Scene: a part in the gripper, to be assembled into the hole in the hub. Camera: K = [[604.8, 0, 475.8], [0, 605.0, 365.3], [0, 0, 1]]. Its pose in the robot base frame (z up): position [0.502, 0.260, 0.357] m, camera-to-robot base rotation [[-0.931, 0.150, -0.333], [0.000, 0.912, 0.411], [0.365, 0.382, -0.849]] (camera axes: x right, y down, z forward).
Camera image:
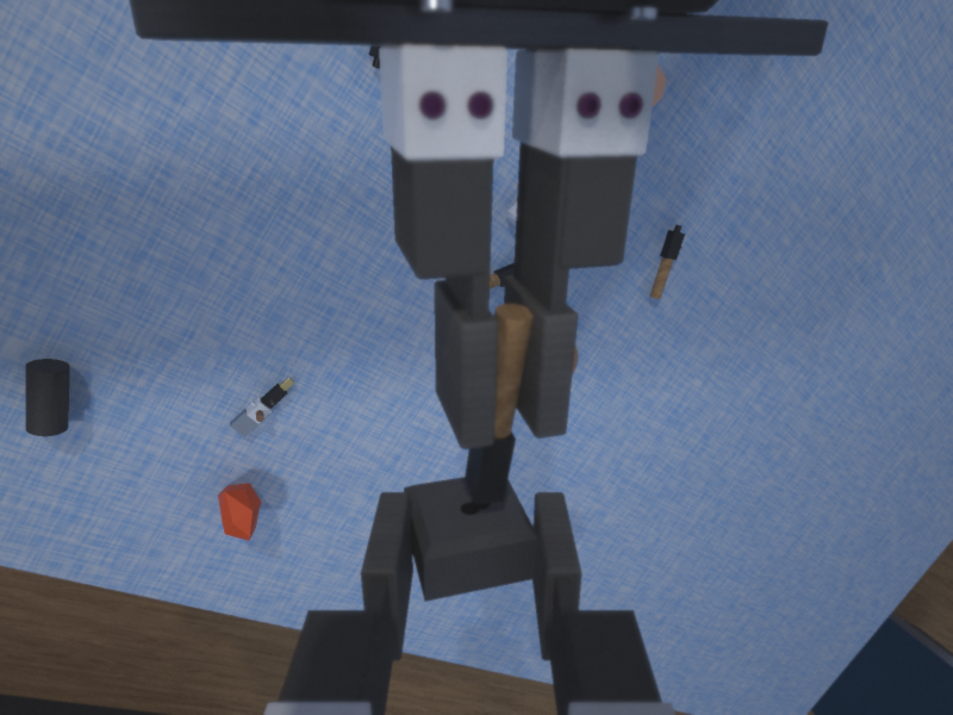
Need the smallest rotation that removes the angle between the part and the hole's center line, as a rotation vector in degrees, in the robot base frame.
[5, 0, 4]
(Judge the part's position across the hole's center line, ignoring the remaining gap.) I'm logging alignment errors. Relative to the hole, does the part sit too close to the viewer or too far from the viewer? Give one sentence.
It sits too close to the viewer.
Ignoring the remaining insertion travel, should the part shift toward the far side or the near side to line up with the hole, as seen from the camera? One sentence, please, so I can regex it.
It should shift toward the far side.
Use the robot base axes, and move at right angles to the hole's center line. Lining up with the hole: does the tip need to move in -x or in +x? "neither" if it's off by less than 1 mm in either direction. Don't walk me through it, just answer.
+x
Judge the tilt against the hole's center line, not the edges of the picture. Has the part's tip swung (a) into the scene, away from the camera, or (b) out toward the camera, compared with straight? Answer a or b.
a
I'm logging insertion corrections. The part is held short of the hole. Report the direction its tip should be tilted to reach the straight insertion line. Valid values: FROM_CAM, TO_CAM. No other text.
TO_CAM
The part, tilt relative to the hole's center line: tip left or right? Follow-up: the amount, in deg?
Left, 6°
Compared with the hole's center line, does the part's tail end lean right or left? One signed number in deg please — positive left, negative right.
-6
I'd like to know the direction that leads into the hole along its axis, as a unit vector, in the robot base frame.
[0.00, 1.00, -0.05]
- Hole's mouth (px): (469, 508)
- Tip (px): (481, 503)
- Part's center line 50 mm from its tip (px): (511, 330)
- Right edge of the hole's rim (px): (479, 508)
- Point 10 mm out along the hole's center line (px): (470, 477)
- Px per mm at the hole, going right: 3.9
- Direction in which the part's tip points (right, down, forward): [-0.13, 0.86, 0.50]
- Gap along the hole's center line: 0.27 cm
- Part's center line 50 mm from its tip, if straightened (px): (486, 322)
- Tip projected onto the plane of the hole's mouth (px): (481, 511)
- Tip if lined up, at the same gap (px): (470, 500)
